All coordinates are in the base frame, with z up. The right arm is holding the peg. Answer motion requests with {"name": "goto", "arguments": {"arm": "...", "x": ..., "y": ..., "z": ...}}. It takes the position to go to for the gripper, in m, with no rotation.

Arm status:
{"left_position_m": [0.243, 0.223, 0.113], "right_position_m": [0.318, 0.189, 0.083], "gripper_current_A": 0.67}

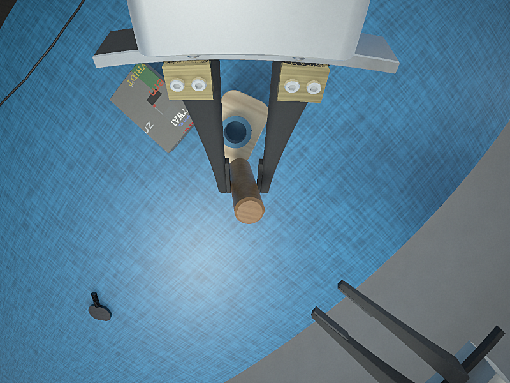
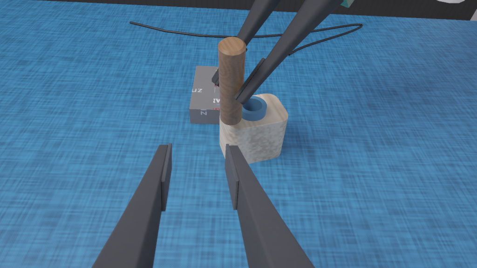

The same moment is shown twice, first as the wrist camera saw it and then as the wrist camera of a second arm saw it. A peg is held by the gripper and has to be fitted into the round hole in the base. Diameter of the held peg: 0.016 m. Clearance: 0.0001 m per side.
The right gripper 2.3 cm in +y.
{"name": "goto", "arguments": {"arm": "right", "x": 0.318, "y": 0.212, "z": 0.083}}
